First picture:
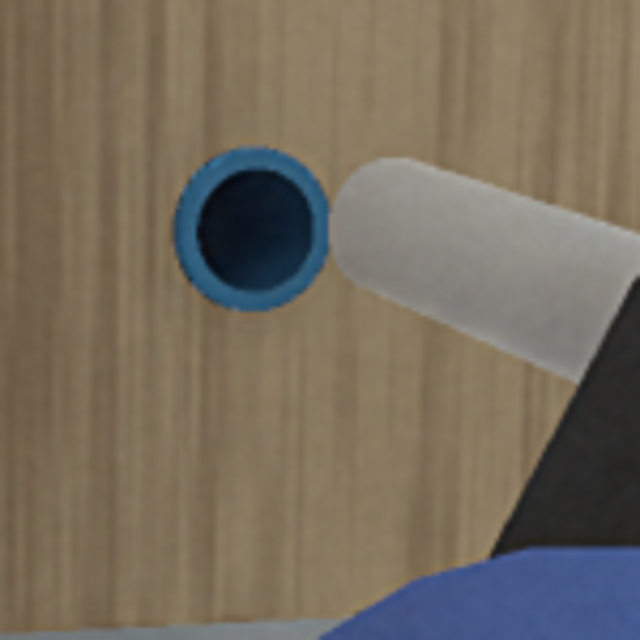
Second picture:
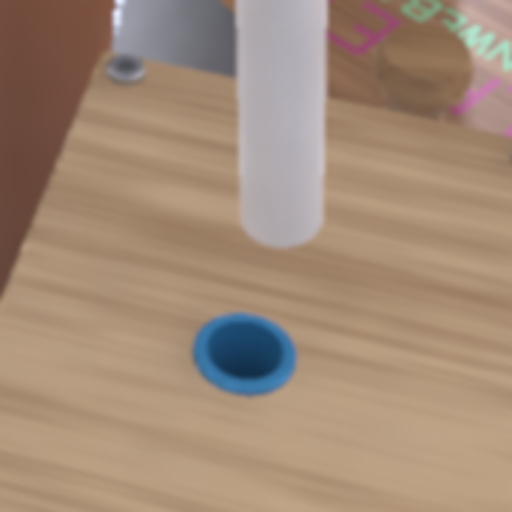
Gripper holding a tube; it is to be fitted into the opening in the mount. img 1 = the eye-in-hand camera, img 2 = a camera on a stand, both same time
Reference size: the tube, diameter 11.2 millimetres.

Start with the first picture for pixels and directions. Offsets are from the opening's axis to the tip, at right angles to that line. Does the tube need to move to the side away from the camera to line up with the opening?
No
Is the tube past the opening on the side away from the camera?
Yes
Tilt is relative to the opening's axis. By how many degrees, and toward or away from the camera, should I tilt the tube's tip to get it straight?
5 degrees, away from the camera.
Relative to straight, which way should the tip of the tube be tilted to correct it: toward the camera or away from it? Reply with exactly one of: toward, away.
away
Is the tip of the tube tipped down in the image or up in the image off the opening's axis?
up
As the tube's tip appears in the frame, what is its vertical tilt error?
Tip tilted up
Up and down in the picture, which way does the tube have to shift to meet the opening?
Down
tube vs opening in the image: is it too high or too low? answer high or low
high
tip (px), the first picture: (390, 225)
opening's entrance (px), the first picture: (255, 230)
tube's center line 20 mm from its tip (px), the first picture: (498, 266)
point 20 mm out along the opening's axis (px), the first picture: (324, 247)
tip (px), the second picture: (281, 216)
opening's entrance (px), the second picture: (245, 350)
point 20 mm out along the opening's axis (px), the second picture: (257, 256)
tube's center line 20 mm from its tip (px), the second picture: (281, 115)
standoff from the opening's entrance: 31.0 mm
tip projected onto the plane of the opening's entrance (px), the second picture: (260, 364)
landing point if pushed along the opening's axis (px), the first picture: (276, 201)
